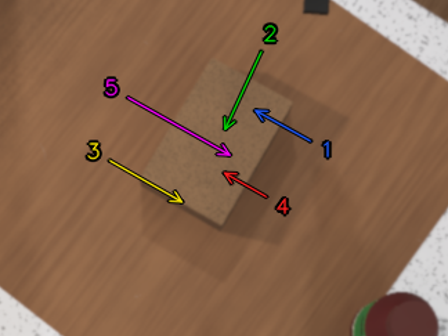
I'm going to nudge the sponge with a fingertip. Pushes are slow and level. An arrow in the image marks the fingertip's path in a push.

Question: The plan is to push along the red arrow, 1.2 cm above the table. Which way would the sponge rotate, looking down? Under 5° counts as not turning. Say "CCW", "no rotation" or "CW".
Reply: CW
